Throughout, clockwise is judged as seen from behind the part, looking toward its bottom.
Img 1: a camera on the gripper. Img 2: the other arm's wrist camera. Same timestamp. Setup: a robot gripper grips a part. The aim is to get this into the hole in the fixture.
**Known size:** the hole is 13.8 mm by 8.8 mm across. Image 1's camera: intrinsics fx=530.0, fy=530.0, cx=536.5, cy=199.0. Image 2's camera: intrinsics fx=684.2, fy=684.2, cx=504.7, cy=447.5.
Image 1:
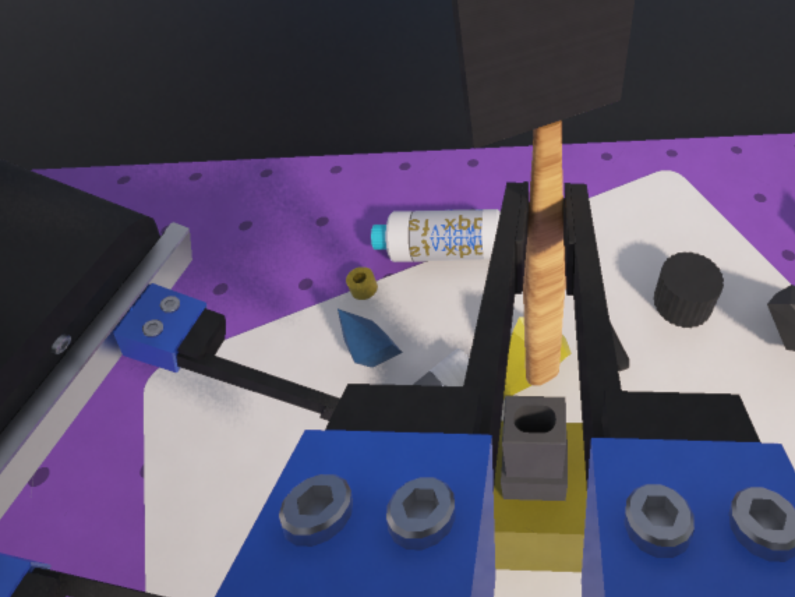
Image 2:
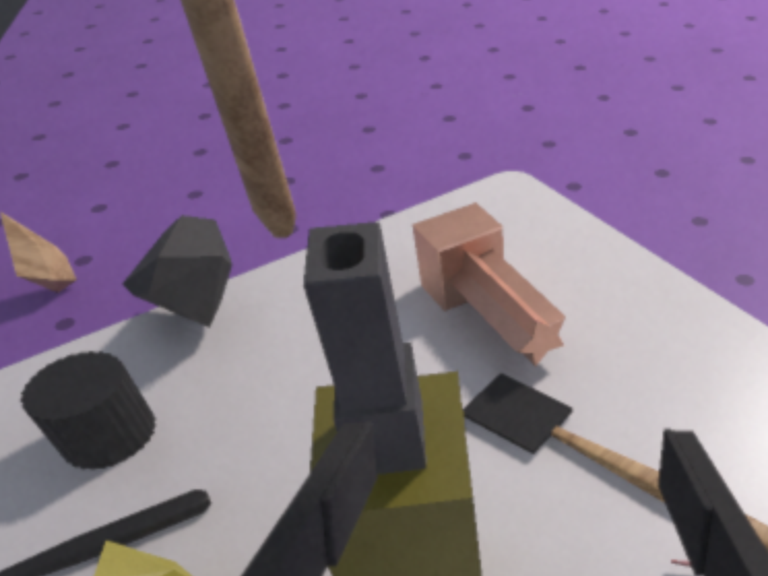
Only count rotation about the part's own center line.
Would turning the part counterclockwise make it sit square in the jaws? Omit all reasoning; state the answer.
no
